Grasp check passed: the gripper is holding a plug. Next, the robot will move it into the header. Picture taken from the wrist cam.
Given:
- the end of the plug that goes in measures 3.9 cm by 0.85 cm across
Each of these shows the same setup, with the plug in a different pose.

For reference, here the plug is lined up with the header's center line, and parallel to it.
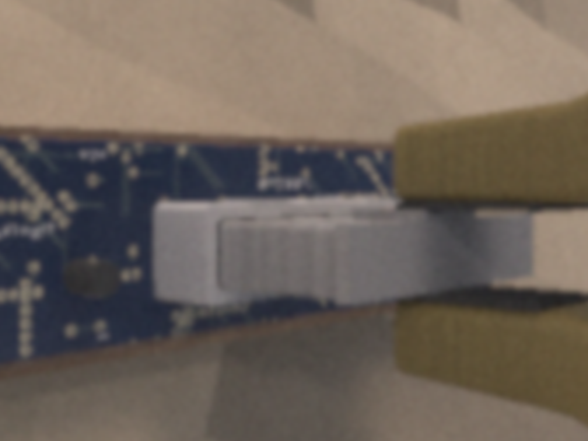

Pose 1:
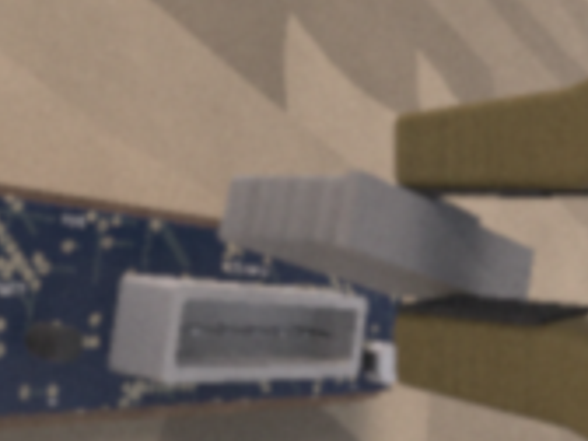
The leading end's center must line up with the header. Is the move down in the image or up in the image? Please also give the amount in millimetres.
14.1 mm down
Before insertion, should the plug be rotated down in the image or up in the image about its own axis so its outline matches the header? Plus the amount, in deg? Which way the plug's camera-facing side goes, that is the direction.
8° down
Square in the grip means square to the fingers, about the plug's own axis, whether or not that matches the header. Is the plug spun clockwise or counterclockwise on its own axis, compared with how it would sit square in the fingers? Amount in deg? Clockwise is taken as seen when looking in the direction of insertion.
16° clockwise
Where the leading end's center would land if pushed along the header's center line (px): (286, 237)
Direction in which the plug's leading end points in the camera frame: [-0.78, 0.00, 0.63]

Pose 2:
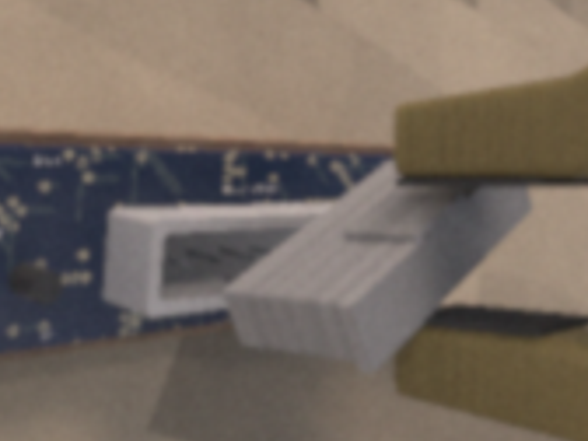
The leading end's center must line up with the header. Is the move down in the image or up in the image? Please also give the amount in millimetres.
3.5 mm down
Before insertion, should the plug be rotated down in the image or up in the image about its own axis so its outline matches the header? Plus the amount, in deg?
26° up
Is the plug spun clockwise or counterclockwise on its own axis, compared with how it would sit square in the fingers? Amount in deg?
26° counterclockwise
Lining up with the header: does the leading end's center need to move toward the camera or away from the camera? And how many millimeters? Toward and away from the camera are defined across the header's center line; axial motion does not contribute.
2.3 mm toward
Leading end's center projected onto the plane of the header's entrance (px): (292, 238)
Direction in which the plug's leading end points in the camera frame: [-0.78, 0.00, 0.63]

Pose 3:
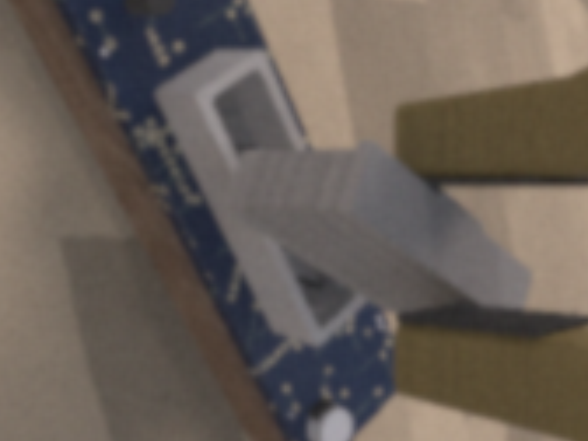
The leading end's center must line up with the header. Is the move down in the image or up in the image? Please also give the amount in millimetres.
4.0 mm up
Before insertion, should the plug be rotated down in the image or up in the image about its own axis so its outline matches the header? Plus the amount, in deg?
31° up
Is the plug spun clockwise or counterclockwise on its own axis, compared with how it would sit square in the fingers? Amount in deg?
26° clockwise
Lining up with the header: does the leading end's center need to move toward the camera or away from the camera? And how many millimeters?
3.8 mm toward
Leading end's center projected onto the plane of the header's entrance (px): (305, 235)
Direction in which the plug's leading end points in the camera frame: [-0.78, 0.00, 0.63]

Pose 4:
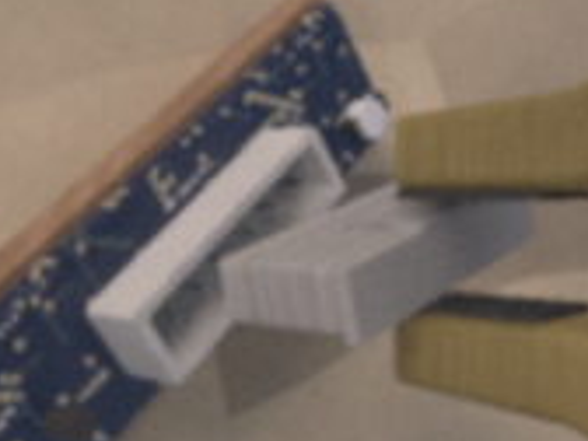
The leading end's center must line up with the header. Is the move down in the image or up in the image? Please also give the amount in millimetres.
0.9 mm down
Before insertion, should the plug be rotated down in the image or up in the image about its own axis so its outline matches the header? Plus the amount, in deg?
22° down
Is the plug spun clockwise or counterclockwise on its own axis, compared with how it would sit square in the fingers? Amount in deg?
15° counterclockwise
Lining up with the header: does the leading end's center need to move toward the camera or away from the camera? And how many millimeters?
4.7 mm toward
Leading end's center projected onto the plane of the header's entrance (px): (273, 241)
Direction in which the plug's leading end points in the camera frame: [-0.78, 0.00, 0.63]
